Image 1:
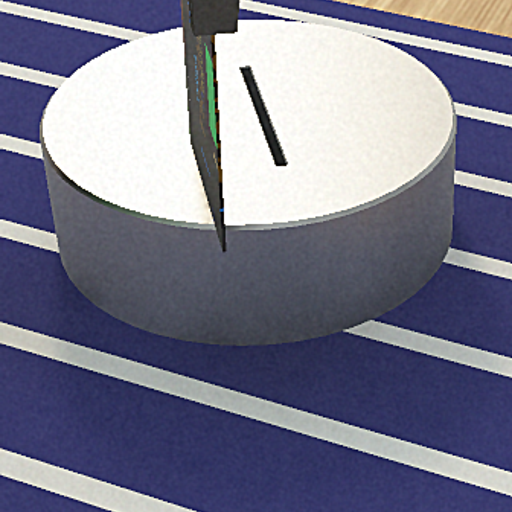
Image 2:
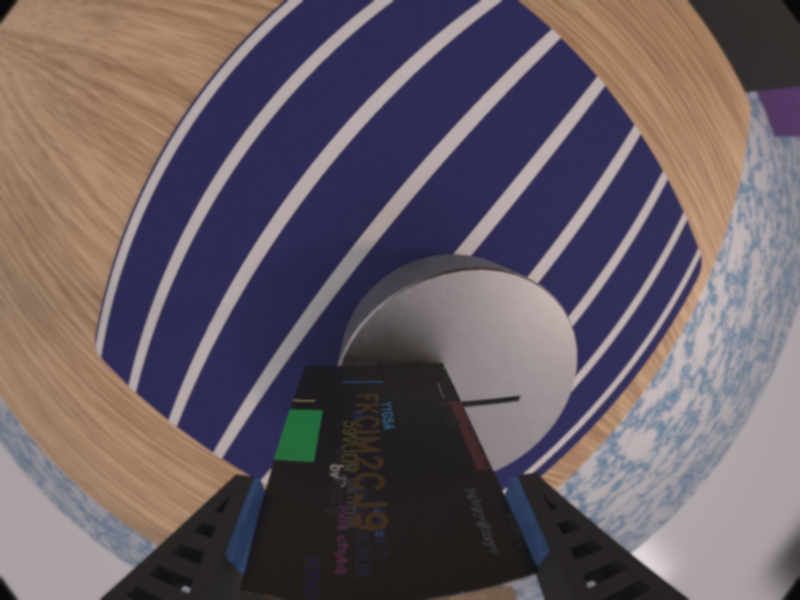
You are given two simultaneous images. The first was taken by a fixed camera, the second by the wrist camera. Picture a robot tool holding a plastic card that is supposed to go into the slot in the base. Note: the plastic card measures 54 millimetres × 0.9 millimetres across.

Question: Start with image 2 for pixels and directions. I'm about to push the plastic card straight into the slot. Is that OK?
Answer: No. Shift the plastic card 30 mm right and 30 mm farther from the camera. Then guide it straight in.
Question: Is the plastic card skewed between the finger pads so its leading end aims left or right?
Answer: Left
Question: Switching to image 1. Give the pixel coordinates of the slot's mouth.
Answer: (262, 113)
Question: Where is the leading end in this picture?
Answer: (207, 193)
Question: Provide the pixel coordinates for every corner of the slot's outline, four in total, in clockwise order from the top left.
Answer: (240, 67), (249, 66), (287, 164), (276, 166)
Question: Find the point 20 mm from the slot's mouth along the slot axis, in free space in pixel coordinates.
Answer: (258, 48)
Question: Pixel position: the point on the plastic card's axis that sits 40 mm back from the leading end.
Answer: (198, 49)
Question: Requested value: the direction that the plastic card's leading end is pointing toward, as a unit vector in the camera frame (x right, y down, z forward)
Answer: [-0.06, 0.81, 0.58]
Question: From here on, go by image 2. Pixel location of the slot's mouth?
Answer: (462, 404)
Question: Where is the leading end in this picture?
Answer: (374, 366)
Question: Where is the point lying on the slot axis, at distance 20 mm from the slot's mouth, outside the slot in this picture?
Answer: (475, 433)
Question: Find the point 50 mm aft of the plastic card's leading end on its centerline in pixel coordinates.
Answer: (380, 463)
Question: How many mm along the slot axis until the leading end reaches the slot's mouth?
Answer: 1 mm
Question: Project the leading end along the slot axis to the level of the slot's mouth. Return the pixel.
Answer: (374, 365)
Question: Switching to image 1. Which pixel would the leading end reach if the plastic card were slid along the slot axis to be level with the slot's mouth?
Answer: (207, 195)
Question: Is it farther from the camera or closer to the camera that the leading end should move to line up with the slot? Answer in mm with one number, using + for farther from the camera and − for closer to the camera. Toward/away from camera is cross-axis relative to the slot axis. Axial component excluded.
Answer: 40
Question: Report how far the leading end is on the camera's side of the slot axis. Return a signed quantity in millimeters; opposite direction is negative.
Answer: 40
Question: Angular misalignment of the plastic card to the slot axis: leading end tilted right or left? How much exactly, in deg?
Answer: Left, 1.4°
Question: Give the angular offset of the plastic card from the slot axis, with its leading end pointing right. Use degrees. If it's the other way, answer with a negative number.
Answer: -1.4
